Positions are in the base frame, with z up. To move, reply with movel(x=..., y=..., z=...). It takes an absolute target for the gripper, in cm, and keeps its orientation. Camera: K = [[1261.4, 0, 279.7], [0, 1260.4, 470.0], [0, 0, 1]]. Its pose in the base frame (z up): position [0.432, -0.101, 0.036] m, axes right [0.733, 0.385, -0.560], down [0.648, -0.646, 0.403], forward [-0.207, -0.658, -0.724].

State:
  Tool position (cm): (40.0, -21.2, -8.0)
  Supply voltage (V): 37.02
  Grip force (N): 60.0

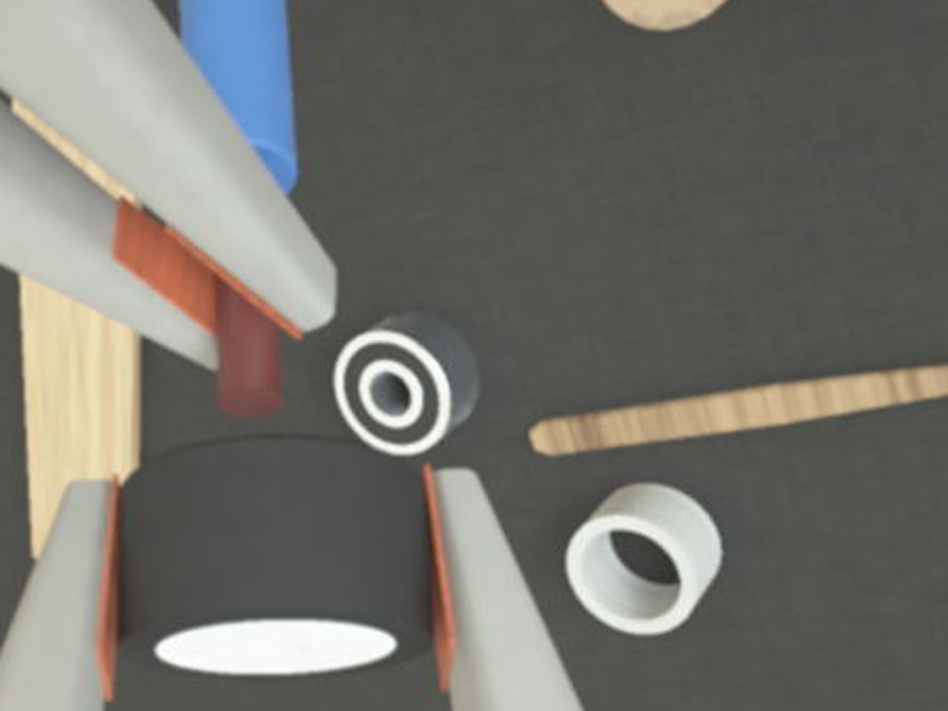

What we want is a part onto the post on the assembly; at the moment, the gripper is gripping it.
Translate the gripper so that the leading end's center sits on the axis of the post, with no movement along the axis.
movel(x=39.8, y=-21.1, z=-7.7)
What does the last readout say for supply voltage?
37.02 V
